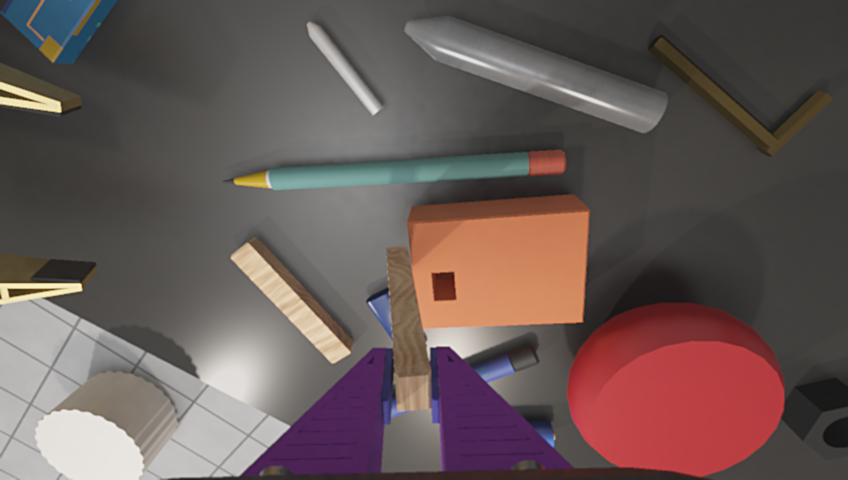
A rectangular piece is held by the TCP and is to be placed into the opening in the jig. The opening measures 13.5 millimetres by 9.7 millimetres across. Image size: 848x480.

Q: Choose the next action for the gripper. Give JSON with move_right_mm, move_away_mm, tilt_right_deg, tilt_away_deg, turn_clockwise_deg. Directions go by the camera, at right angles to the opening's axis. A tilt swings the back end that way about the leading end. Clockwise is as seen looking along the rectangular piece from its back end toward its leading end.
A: {"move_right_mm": 20.8, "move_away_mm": 10.1, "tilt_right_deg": -10, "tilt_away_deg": 0, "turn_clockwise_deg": -4}
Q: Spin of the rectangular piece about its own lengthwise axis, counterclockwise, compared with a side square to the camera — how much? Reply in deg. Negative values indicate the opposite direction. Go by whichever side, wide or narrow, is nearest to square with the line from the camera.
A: -4
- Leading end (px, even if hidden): (397, 259)
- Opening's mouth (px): (444, 286)
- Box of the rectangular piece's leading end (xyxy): [388, 247, 406, 271]
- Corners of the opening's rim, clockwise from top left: (431, 273), (454, 271), (456, 300), (434, 301)
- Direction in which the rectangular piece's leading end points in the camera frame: [-0.11, -0.40, 0.91]
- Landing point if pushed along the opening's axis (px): (398, 257)
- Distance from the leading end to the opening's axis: 23 mm
